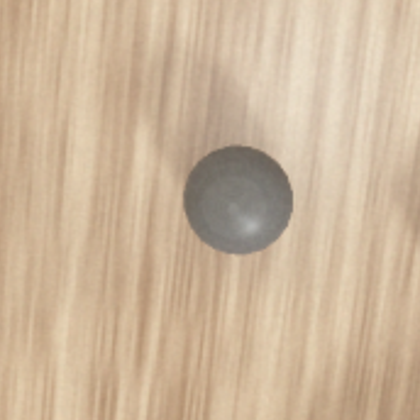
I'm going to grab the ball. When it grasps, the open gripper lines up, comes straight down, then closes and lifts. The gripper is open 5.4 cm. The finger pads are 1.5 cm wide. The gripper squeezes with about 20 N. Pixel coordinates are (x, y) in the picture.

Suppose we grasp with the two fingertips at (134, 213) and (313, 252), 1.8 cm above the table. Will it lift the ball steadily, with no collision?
Yes
